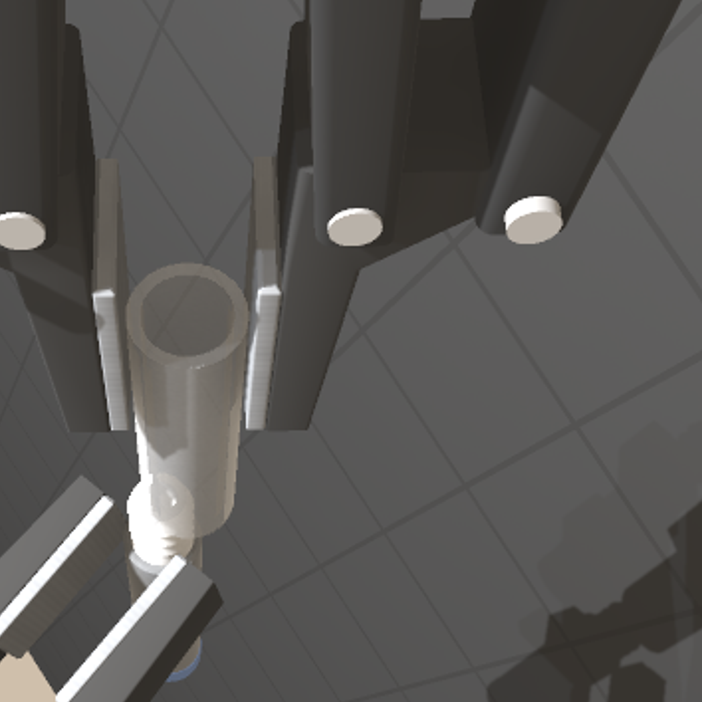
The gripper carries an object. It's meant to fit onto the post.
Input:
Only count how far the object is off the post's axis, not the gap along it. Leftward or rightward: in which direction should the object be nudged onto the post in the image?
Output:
Leftward
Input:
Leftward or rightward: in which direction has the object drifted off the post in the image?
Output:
Rightward
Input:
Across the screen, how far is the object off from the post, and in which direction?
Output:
4.3 mm to the right
